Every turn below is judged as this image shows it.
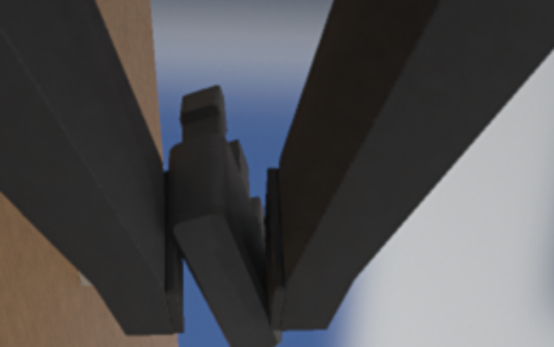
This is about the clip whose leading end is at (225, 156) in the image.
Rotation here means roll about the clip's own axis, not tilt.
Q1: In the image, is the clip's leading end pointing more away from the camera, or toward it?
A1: Away
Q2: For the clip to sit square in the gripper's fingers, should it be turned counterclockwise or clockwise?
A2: Clockwise
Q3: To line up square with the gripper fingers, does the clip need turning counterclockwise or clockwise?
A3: Clockwise
